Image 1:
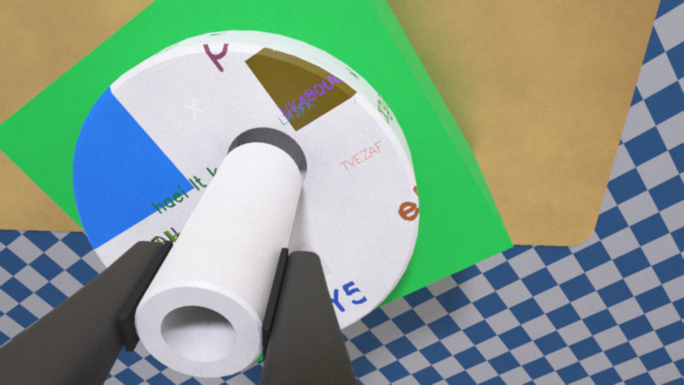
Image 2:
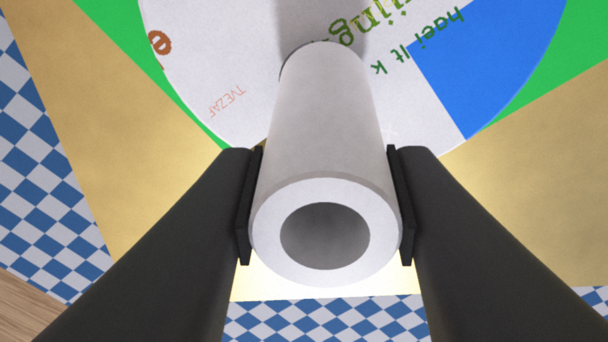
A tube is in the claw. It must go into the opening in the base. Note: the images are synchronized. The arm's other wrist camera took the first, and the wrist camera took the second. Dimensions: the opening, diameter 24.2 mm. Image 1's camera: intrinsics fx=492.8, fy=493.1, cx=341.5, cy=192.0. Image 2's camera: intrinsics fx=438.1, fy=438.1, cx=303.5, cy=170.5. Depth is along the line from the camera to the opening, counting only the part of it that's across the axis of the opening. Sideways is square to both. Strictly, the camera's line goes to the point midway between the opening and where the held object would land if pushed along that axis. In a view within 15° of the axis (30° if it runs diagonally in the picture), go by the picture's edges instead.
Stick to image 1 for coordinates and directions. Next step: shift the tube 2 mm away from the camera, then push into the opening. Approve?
Not yet. That move goes the wrong way. Shift the tube 2 mm toward the camera. Then slide it straight in.
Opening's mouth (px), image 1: (266, 165)
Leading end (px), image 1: (260, 180)
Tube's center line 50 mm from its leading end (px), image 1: (214, 295)
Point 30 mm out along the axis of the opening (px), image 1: (243, 218)
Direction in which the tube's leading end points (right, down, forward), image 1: [0.04, -0.48, 0.88]
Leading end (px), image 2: (323, 85)
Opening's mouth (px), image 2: (321, 82)
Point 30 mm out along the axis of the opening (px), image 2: (323, 133)
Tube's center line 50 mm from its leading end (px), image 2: (324, 196)
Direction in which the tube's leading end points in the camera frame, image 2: [0.04, -0.55, 0.84]
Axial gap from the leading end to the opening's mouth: 6 mm
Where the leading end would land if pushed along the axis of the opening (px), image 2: (323, 76)
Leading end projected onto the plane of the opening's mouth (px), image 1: (265, 170)

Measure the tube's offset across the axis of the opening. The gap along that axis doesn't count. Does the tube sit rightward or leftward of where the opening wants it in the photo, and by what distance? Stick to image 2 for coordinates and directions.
Rightward, 1 mm

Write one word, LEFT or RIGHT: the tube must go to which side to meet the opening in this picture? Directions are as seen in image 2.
LEFT

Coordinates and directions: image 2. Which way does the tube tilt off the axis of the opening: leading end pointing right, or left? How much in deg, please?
Right, 1.0 degrees
